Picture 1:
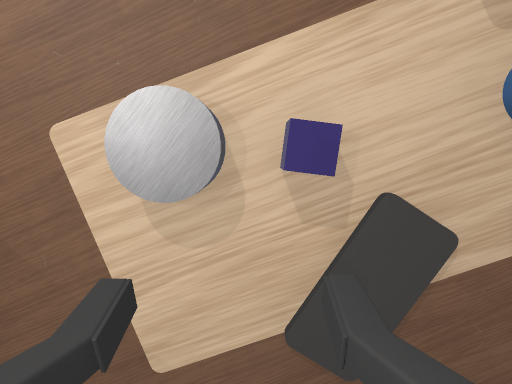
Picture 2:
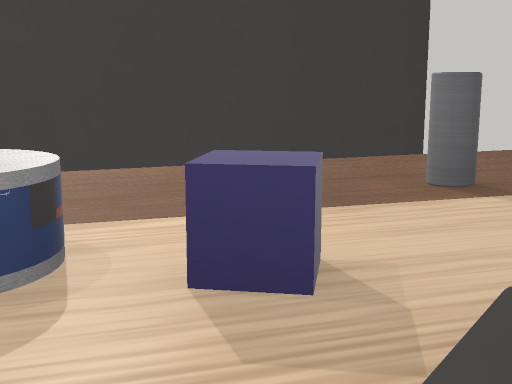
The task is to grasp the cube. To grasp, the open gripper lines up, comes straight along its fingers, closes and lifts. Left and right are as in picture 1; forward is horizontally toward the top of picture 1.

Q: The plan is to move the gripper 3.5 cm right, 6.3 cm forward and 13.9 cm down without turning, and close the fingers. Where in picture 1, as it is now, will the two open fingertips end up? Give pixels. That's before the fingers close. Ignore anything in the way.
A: [254, 124] and [334, 122]

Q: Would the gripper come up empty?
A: Yes
